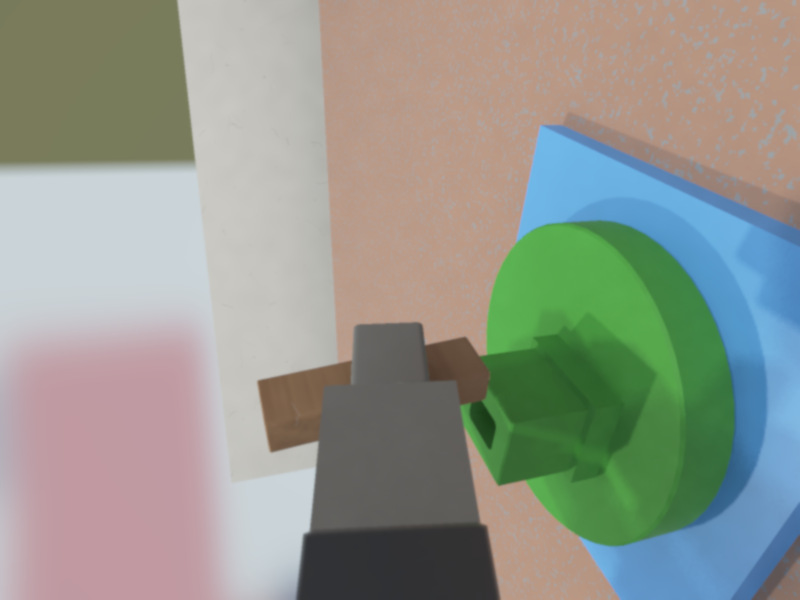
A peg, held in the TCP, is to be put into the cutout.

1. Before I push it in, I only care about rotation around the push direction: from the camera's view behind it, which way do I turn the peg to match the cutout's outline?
Counterclockwise
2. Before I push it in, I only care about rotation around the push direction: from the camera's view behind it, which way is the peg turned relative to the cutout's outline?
Clockwise
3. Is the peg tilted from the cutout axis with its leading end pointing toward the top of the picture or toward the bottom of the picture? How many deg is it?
up, 4 degrees
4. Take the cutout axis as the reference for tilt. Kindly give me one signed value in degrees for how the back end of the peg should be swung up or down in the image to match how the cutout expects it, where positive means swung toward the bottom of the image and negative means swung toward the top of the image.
-4°
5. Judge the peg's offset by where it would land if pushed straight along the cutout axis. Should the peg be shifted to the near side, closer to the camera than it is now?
No
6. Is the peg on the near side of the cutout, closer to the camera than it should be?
Yes
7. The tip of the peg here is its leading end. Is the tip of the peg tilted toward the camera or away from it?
toward
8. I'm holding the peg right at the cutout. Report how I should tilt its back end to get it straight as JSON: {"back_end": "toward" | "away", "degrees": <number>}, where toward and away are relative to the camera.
{"back_end": "toward", "degrees": 2}
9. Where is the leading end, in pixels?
(475, 367)
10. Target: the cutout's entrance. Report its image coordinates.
(481, 419)
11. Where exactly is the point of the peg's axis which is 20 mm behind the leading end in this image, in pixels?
(379, 389)
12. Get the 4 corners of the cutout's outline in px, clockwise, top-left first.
(473, 388), (497, 424), (490, 452), (468, 415)
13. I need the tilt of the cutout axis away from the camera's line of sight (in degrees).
66 degrees
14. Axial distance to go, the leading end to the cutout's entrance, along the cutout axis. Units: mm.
8.5 mm
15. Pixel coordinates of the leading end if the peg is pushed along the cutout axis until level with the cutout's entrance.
(513, 361)
